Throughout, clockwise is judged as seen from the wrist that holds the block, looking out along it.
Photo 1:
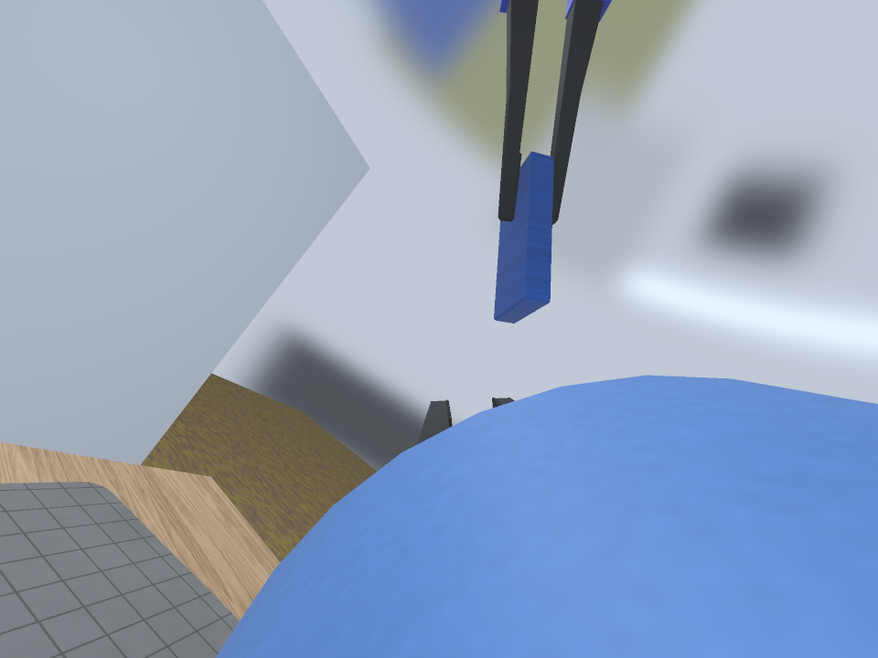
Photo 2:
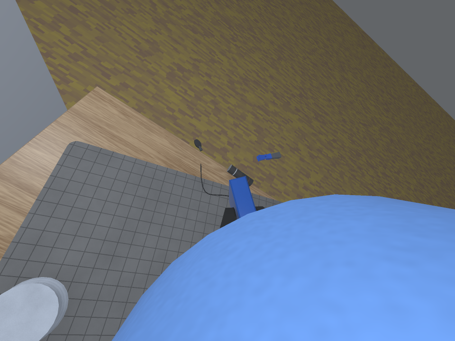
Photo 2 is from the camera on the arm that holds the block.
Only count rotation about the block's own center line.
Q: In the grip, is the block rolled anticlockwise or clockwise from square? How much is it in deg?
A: 12° anticlockwise

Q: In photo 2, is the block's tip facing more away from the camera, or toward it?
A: away
